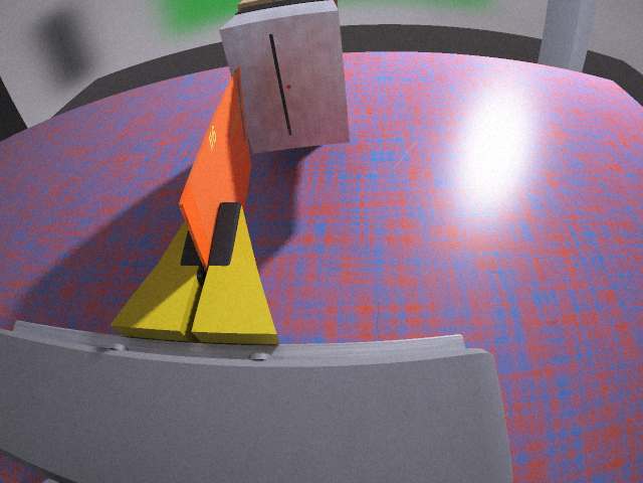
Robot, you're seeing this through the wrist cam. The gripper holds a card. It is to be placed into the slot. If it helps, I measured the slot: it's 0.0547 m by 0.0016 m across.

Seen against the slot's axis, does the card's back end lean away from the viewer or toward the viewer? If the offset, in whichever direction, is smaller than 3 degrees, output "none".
none
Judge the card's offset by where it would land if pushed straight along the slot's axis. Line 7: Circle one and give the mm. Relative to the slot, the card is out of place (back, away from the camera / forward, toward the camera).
Back, away from the camera, 14 mm
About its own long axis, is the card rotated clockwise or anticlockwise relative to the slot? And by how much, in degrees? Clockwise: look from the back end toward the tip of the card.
Clockwise, 7.9 degrees
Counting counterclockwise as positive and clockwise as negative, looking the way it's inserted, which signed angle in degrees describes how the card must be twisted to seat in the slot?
7.9°
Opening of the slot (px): (281, 87)
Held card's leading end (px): (244, 120)
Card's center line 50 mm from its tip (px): (226, 190)
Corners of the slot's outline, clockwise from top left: (269, 36), (272, 35), (291, 133), (288, 134)
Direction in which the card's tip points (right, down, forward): [-0.06, -0.76, 0.65]
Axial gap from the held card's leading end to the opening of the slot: 14 mm
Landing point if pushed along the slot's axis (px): (249, 106)
